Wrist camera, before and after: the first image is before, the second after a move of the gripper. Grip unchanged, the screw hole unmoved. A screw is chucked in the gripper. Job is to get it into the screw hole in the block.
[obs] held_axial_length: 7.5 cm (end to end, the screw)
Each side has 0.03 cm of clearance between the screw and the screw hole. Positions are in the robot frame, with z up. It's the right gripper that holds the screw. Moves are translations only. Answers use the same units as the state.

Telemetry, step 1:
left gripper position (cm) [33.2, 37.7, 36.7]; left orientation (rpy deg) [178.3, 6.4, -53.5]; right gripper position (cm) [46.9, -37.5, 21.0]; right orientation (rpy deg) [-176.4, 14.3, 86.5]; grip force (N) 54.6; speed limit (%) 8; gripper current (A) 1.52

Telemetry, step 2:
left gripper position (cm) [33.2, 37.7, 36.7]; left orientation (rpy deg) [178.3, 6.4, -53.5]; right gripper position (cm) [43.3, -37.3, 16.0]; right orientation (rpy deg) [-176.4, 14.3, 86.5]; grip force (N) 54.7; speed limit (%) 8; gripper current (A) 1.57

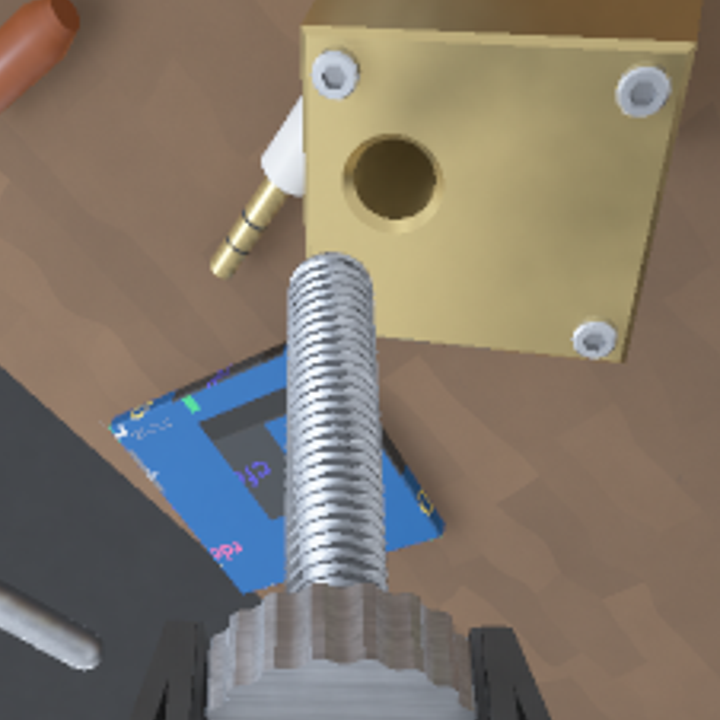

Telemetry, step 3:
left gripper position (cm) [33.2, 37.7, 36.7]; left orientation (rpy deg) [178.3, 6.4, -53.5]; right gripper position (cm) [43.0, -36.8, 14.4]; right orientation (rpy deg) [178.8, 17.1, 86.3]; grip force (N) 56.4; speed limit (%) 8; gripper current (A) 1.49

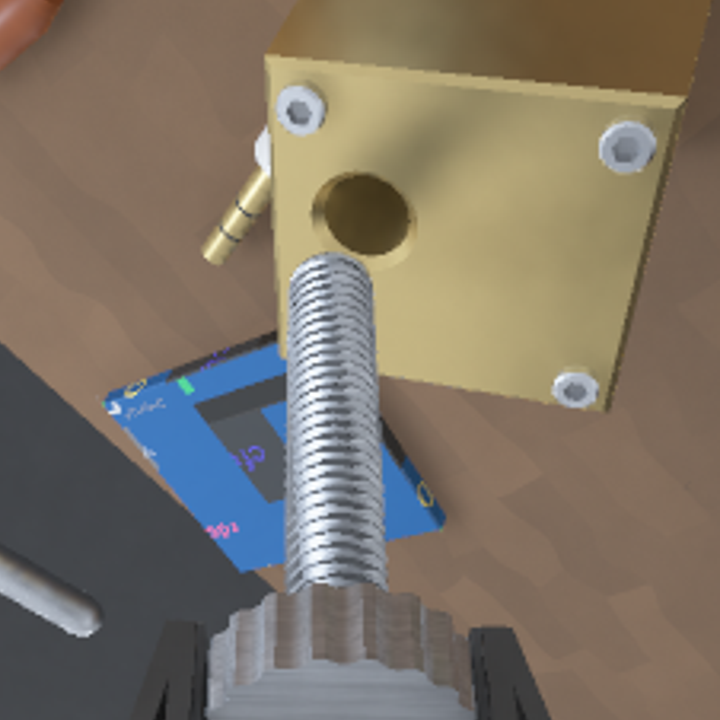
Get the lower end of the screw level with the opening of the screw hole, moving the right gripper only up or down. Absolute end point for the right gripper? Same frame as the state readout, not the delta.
[43.0, -36.8, 13.3]
